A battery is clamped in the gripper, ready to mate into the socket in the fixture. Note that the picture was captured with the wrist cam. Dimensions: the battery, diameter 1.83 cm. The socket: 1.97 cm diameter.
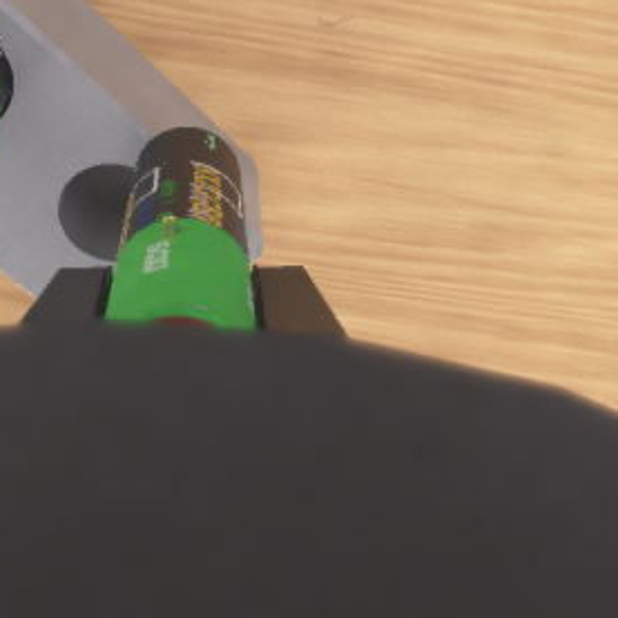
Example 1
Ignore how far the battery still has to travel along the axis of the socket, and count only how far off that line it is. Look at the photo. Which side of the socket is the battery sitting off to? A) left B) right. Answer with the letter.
B

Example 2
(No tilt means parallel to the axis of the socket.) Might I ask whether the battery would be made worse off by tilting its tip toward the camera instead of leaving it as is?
No

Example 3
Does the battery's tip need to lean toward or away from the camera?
It needs to lean toward the camera.

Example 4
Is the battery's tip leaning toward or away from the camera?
It's leaning away from the camera.

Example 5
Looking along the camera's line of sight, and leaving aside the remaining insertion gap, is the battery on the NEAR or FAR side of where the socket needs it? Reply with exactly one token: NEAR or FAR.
NEAR

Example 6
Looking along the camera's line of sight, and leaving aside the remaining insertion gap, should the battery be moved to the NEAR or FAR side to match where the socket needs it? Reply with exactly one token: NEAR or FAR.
FAR
